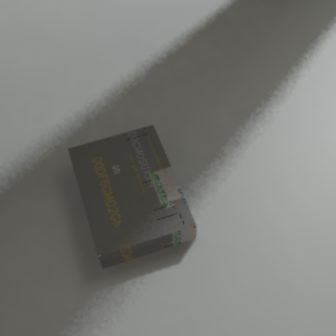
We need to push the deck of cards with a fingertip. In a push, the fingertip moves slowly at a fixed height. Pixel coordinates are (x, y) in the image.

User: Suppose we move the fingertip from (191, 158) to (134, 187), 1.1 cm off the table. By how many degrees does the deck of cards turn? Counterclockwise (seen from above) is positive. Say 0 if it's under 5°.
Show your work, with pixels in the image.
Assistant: In the image, it goes mostly left.
The center of mass is at (129, 191).
The push's line passes through the center of mass.
Pushing left, through the center of mass, slides it with almost no turn.
Answer: 0
